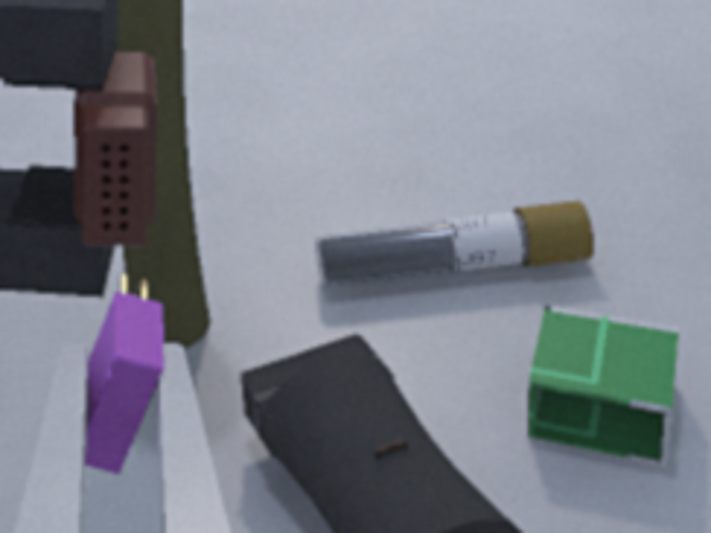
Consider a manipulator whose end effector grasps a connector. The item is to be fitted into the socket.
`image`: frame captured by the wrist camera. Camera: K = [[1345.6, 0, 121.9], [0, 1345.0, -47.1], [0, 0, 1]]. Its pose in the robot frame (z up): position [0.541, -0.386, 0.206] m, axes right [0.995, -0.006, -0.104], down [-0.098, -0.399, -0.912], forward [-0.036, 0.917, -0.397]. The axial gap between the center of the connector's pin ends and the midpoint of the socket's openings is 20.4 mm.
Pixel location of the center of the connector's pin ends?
[117, 319]

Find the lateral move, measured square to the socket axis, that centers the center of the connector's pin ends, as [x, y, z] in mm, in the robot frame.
[0.4, 0.5, 7.9]

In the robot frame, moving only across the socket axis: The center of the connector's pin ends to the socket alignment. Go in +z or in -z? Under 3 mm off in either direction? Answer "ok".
+z

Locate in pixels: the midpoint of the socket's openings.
[114, 188]

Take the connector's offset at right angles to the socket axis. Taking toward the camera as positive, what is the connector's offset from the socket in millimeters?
-7.9 mm

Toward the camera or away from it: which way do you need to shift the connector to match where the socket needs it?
Toward

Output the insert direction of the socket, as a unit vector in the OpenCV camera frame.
[0.00, -0.34, 0.94]

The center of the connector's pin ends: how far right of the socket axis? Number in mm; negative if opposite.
+0.5

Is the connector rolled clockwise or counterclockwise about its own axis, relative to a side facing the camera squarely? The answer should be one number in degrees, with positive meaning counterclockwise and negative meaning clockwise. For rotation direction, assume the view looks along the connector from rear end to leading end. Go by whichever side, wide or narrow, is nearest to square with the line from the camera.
-19

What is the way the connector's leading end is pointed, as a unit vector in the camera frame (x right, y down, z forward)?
[0.00, -0.34, 0.94]

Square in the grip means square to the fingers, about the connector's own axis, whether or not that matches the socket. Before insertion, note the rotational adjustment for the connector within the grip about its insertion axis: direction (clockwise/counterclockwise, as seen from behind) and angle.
Counterclockwise, 19°

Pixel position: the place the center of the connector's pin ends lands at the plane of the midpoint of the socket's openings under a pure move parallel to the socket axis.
[118, 236]

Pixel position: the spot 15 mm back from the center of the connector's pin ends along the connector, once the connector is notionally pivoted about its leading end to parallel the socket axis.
[117, 394]

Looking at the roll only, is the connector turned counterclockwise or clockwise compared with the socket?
Clockwise

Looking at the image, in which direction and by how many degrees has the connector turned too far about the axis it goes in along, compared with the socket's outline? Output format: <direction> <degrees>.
clockwise 19

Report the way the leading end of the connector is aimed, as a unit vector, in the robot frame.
[0.00, 1.00, -0.06]

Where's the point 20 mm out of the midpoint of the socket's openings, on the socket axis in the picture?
[114, 266]
